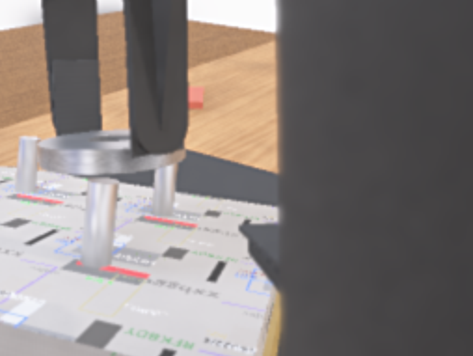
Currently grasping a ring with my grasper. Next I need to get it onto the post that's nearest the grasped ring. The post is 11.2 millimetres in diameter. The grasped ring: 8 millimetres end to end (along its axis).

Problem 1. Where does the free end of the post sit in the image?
[103, 180]
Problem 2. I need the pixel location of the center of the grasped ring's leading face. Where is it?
[113, 159]
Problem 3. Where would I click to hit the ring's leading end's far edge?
[113, 148]
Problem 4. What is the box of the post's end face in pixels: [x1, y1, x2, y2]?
[87, 177, 119, 184]
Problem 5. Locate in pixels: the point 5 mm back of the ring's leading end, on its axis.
[112, 146]
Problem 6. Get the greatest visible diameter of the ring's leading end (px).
146
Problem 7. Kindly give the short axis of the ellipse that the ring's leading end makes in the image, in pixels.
25
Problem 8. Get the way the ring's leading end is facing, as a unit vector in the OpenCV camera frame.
[0.04, 1.00, 0.06]
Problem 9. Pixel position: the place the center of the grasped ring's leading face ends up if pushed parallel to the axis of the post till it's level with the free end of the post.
[111, 178]
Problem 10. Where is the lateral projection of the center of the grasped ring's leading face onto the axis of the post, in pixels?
[105, 161]
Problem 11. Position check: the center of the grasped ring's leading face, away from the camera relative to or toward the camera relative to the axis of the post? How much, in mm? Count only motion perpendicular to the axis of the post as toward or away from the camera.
Hard to tell from this view: probably between 0 mm and 14 mm away. A closer look or another angle would help.
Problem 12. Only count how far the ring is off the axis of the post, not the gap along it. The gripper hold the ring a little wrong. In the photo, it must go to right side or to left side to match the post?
Left side
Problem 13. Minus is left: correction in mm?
-3 mm
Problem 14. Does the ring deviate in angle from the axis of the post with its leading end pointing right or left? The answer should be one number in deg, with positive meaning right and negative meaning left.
8
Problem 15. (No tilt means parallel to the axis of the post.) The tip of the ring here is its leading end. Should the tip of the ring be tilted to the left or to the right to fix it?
The tip should be tilted to the left.
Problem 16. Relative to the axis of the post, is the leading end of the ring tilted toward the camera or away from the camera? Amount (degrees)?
1° away
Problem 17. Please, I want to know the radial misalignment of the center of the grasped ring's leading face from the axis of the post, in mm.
6
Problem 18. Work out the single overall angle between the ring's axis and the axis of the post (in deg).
8
